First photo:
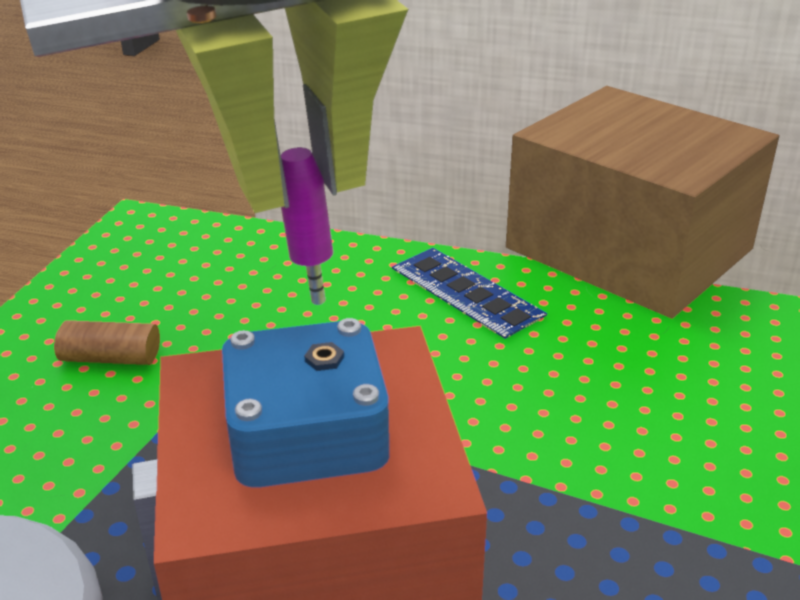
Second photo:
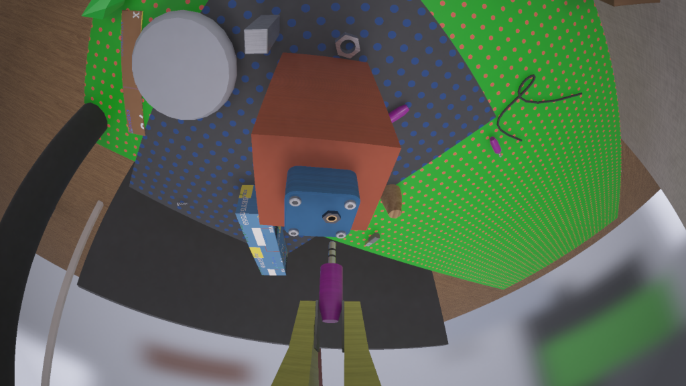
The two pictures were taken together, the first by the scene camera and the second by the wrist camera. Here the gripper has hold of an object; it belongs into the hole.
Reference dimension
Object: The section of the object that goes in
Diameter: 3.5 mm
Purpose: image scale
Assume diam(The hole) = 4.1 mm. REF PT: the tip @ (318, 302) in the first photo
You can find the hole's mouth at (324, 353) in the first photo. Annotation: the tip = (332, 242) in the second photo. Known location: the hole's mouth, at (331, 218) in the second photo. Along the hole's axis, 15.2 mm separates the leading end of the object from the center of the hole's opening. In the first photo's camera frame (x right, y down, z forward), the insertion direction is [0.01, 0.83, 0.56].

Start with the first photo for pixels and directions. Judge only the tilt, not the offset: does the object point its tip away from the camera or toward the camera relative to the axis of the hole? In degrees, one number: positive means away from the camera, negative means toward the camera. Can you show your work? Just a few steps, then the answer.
Tip at (318, 302)
30 mm back along its center line: (302, 194)
If it were straight, that would be at (310, 191)
The difference has a component of 1.3 px toward the camera
At about 2.08 px/mm, that's 1.3 / 2.08 = 0.6 mm
Its tail end leans asin(0.6 / 30) = 1° that way, so its tip points away from the camera
Final answer: 1
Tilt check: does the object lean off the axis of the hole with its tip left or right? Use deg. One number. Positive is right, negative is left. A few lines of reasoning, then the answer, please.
Tip at (318, 302)
30 mm back along its center line: (302, 194)
If it were straight, that would be at (310, 191)
The difference has a component of 8.9 px left
At about 4.47 px/mm, that's 8.9 / 4.47 = 2.0 mm
Its tail end leans asin(2.0 / 30) = 4° that way, so its tip points right
Final answer: 4
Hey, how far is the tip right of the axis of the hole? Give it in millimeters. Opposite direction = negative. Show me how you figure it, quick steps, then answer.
Tip at (318, 302), hole at (324, 353)
Gap along the axis ≈ 15.2 mm
Pushed straight in, it lands at (322, 351)
Its miss has a component of 1.9 px left
Scale that way ≈ 3.99 px/mm
Offset = 1.9 / 3.99 = 0.5 mm
Final answer: -0.5
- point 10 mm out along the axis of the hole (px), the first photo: (321, 320)
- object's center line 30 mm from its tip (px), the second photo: (330, 299)
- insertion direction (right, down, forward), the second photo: [-0.07, -0.75, 0.66]
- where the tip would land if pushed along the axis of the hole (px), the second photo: (331, 217)
